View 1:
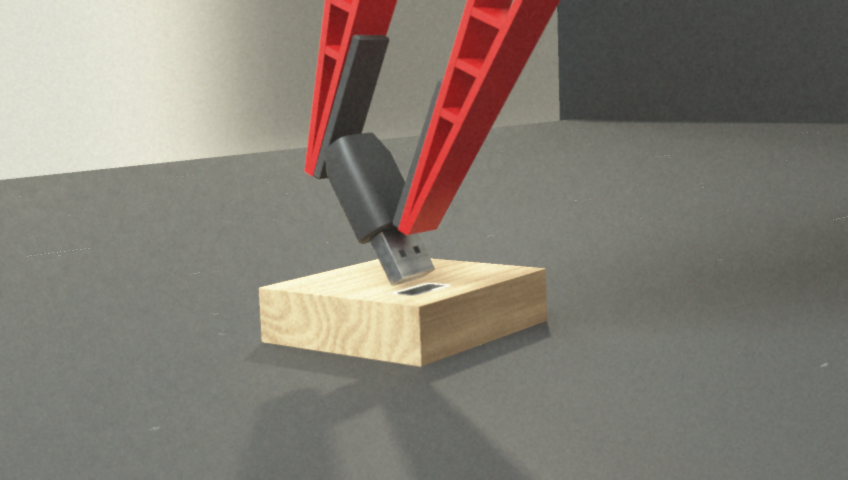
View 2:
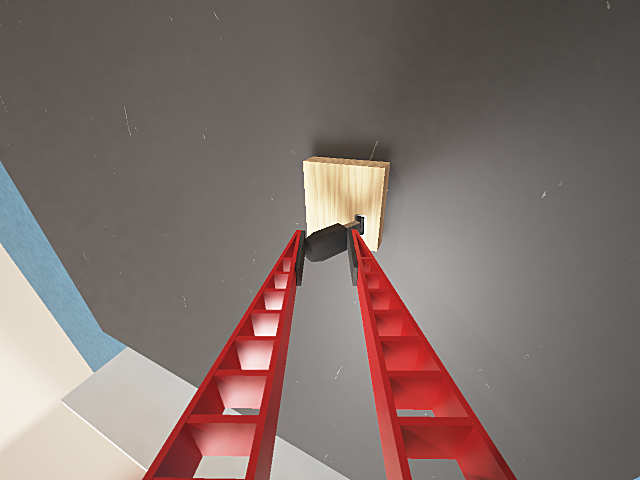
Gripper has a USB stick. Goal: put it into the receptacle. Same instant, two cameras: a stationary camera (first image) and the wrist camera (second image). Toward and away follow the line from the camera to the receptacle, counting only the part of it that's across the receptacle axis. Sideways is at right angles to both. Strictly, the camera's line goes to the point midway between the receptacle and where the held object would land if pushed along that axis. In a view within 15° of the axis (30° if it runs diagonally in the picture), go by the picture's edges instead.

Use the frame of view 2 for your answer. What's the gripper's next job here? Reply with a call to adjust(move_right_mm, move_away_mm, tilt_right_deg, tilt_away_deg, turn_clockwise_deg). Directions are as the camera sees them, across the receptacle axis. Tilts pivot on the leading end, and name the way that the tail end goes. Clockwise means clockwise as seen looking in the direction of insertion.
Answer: adjust(-0.4, -1.9, 25, -16, 0)
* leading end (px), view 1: [413, 278]
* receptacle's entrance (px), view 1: [421, 289]
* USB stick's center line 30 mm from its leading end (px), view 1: [358, 162]
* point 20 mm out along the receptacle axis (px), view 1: [417, 202]
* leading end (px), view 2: [357, 230]
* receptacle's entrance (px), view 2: [360, 225]
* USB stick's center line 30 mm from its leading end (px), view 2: [316, 247]
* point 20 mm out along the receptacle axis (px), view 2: [349, 241]
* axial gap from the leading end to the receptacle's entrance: 3 mm
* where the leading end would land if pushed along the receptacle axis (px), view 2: [359, 228]
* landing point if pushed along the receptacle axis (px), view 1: [414, 290]
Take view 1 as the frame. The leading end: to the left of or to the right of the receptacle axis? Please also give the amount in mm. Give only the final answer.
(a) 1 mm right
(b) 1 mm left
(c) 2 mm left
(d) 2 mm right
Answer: c
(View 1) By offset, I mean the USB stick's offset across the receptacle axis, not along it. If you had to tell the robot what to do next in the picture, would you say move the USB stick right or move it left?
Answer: I'd say move it right.
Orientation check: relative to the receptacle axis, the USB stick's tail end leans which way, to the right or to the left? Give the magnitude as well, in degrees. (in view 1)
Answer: left, 23.2 degrees
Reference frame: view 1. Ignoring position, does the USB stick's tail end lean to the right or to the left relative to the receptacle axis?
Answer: left
